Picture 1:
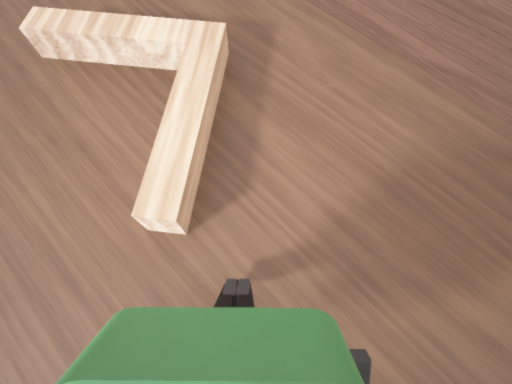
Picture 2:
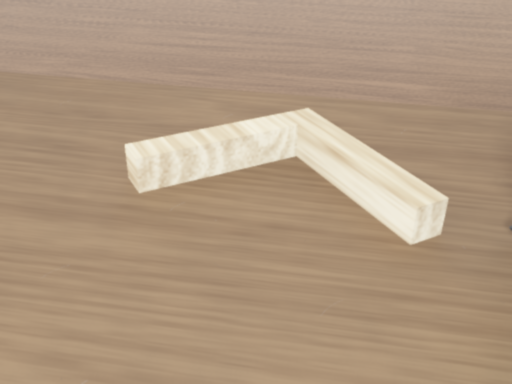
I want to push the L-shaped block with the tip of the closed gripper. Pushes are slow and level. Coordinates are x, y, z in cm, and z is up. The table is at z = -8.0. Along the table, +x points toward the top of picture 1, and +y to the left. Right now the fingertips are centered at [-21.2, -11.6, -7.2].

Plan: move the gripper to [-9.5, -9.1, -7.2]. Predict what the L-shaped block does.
It slides along with almost no turn.

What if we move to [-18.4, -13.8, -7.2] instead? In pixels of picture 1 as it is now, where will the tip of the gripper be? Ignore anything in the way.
[277, 233]

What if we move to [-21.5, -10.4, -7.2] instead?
[216, 290]
